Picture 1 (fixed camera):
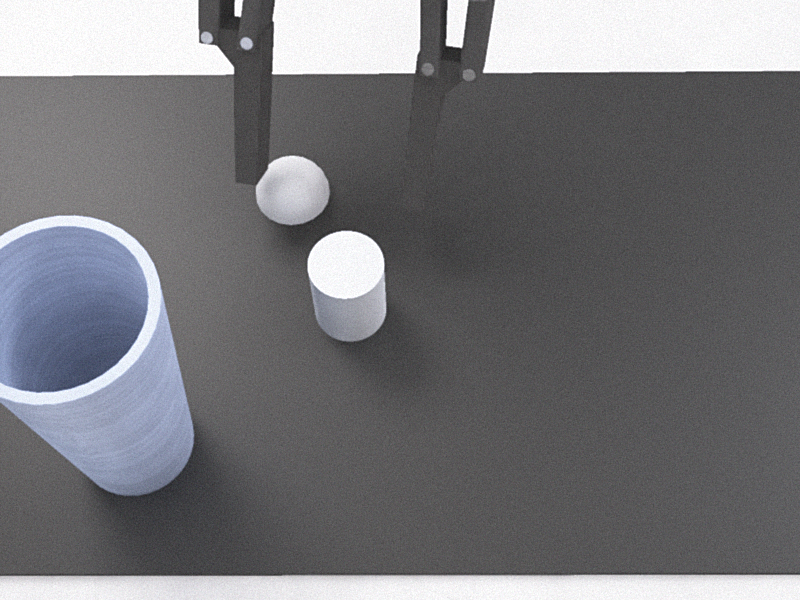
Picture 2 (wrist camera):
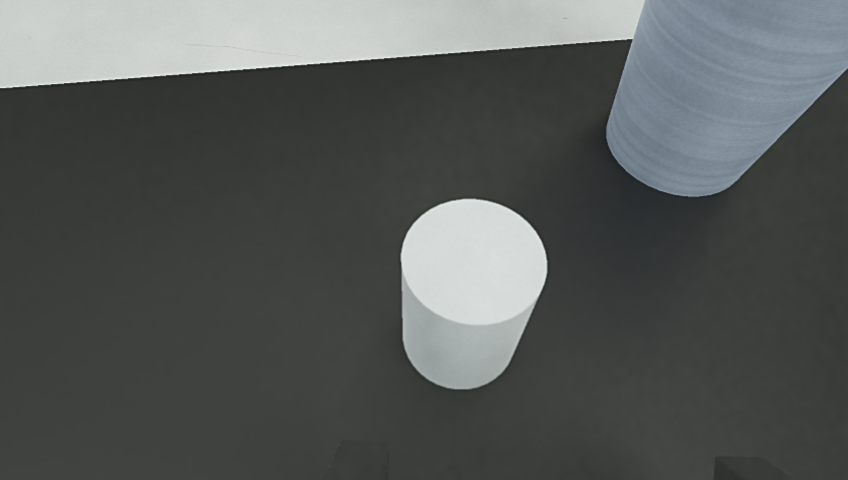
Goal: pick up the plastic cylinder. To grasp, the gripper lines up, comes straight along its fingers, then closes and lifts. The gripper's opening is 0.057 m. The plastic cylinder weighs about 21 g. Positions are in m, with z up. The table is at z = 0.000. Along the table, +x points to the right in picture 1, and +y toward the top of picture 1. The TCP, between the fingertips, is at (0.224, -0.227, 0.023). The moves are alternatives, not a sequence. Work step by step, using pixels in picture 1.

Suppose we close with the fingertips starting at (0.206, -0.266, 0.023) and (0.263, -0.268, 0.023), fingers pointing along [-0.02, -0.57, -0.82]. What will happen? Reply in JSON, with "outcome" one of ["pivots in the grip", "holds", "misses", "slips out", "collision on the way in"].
Open fingertips: (282, 275) and (433, 278)
Their height above the table: 0.023 m
Way in: clear.
The fingers overlap it by 0.018 m from their tips.
Width at the pads: 0.027 m
Once gripped, the pads press on it head-on.
Weight: about 21 g
Center of mass: (348, 287)
The pads can hold that.
Answer: {"outcome": "holds"}

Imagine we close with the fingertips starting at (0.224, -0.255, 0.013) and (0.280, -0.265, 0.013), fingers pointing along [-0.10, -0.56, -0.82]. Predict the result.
Open fingertips: (331, 261) and (475, 284)
Their height above the table: 0.013 m
Way in: a finger hits the plastic cylinder at (327, 253).
Answer: A finger hits the plastic cylinder on the way in.

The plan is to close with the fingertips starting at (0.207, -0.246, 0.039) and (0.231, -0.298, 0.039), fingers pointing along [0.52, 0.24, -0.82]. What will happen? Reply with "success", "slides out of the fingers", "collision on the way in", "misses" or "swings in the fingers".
Open fingertips: (284, 208) and (345, 332)
Their height above the table: 0.039 m
Way in: a finger hits the cup at (141, 329).
Answer: collision on the way in

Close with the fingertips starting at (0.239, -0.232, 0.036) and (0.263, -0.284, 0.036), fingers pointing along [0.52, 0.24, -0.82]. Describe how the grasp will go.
Open fingertips: (369, 180) and (433, 300)
Their height above the table: 0.036 m
Way in: clear.
The fingers overlap it by 0.009 m from their tips.
They meet a corner or a slope.
That's too steep for friction to hold.
Answer: It slips out as the fingers close.

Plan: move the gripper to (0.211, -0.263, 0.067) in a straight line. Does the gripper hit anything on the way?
Path of the gripper's tip: (333, 187) to (286, 209)
Height above the table: 0.023 m to 0.067 m
Nothing is in the way.
Answer: No
